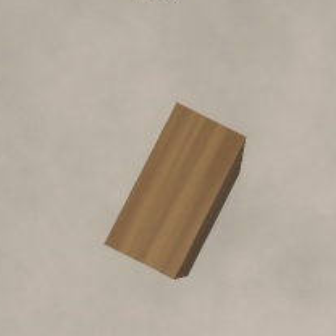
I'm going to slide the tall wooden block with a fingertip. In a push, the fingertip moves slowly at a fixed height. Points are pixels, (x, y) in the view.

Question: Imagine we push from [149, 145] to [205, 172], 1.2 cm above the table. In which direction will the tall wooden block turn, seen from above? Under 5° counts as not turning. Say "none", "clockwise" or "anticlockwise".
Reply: clockwise

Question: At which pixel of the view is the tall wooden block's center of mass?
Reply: [183, 202]
